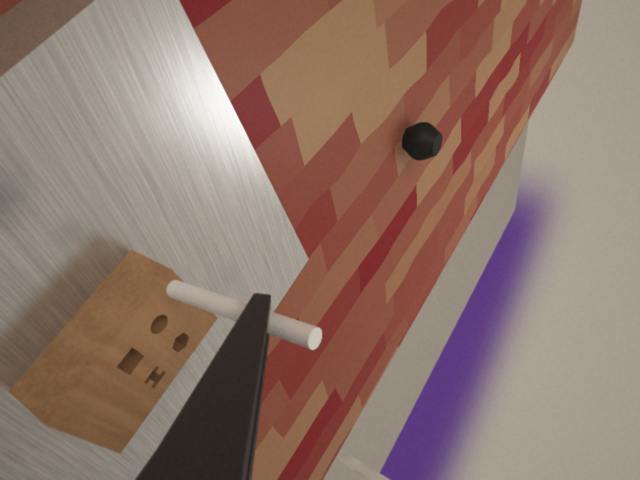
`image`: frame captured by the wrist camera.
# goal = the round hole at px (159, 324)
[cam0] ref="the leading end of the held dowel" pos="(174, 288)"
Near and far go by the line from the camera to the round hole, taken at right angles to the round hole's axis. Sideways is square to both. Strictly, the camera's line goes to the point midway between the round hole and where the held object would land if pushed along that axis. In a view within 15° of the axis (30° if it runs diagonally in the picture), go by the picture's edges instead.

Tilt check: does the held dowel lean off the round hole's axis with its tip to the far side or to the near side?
far side
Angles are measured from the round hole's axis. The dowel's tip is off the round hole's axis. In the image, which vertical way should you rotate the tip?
Up
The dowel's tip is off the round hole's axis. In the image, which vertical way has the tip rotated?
Down
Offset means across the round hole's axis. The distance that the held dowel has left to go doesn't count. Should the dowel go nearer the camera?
No
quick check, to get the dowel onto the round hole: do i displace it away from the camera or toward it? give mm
away from the camera, 10.2 mm
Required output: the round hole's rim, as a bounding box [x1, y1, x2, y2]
[150, 314, 167, 334]
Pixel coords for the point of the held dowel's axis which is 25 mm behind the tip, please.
(235, 310)
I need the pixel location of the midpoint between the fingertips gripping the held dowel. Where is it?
(262, 312)
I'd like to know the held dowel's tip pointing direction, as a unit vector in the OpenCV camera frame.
[-0.80, -0.16, 0.58]
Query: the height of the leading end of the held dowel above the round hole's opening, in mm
6.7
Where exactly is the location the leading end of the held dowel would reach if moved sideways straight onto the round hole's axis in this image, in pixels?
(174, 333)
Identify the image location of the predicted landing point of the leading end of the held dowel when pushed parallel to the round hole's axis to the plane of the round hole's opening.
(158, 280)
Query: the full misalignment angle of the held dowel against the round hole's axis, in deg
10
